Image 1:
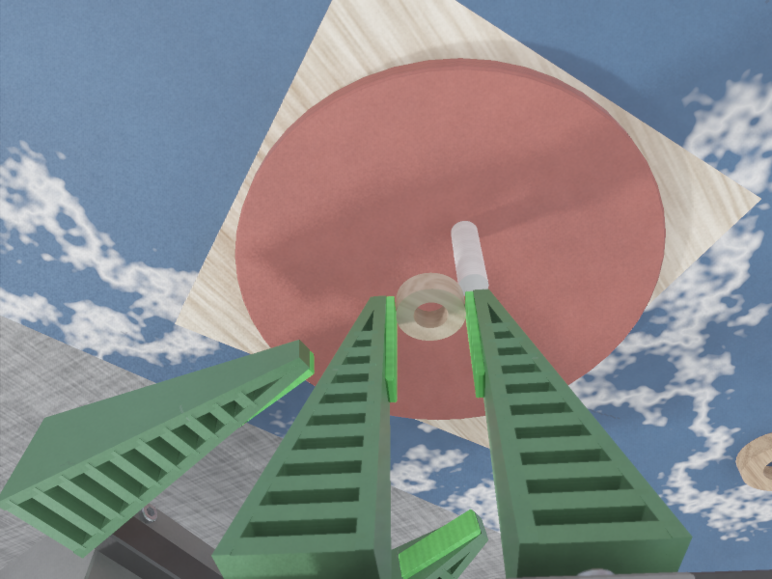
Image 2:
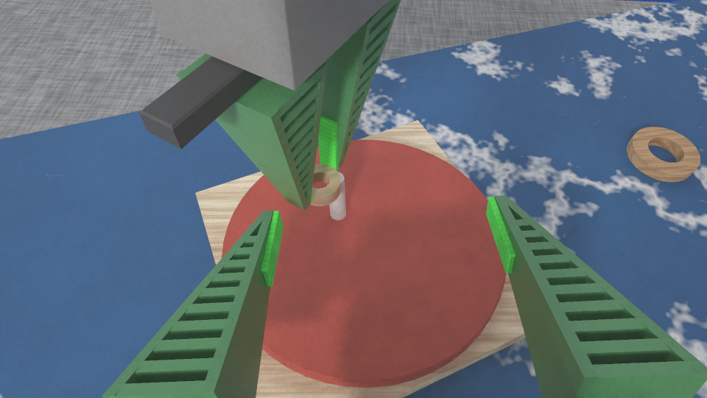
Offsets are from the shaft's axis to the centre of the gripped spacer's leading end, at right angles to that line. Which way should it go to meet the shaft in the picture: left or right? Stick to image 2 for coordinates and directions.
Right

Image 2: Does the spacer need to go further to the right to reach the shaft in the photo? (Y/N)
Y

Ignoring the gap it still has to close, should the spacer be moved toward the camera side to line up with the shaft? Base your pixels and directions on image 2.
No
